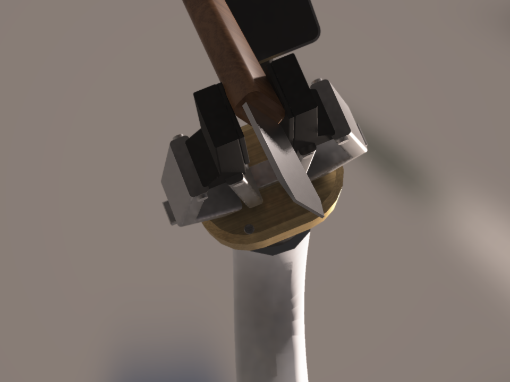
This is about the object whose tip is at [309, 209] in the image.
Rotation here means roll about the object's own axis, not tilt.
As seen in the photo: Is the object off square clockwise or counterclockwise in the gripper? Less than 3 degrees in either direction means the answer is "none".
Counterclockwise
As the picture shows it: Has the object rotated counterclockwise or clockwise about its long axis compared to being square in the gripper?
Counterclockwise
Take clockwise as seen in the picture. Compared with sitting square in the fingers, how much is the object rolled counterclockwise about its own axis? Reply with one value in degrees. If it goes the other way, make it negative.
30
